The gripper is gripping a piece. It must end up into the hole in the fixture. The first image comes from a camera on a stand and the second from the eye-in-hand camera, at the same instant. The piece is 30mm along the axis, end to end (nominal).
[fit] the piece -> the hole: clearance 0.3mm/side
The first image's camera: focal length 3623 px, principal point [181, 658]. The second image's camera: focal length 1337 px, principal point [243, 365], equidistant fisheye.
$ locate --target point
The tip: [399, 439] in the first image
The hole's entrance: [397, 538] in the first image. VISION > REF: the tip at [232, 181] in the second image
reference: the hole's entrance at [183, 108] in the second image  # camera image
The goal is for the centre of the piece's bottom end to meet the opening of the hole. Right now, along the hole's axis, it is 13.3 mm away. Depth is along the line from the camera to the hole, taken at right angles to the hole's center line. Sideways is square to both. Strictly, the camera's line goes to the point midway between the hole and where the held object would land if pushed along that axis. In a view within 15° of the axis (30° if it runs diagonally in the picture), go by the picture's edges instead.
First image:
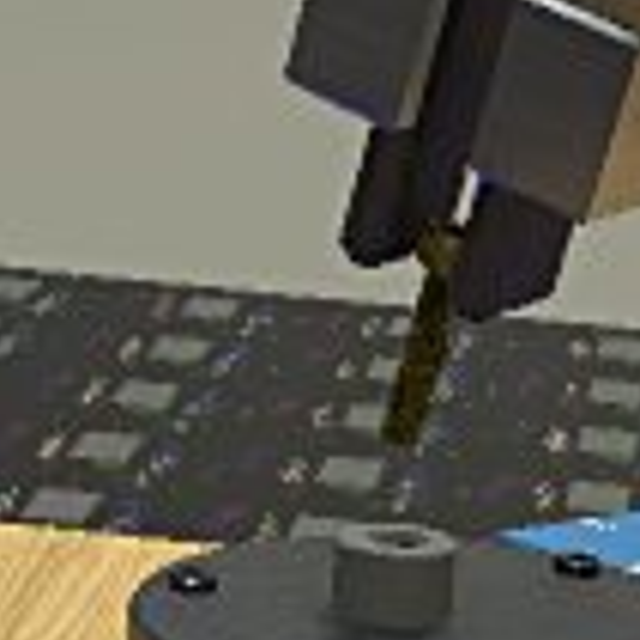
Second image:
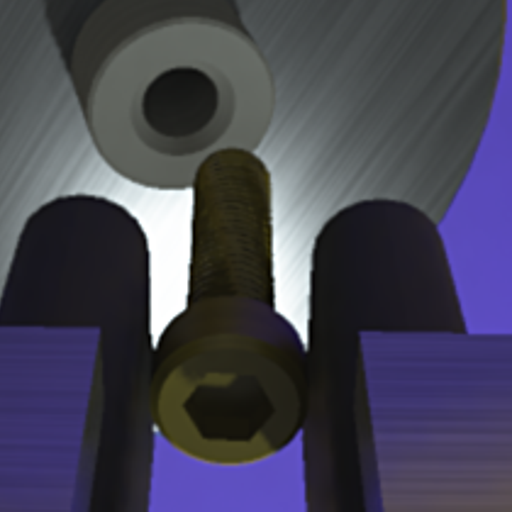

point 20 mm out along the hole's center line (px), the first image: [410, 391]
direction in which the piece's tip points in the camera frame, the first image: [-0.24, 0.86, 0.46]
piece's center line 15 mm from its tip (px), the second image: [230, 278]
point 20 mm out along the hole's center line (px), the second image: [241, 226]
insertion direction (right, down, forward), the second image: [-0.25, -0.59, 0.77]
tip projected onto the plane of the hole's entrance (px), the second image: [194, 107]
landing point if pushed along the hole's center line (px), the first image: [390, 536]
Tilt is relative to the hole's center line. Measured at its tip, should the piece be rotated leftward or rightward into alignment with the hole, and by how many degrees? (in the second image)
Leftward, 12°
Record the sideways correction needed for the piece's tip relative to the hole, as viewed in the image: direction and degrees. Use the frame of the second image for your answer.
Left, 12°
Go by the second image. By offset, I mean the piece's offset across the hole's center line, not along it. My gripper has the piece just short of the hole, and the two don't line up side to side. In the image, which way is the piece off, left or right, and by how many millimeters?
Right, 0.9 mm
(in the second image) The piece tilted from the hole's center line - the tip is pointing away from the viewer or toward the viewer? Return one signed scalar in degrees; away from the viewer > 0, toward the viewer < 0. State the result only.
9
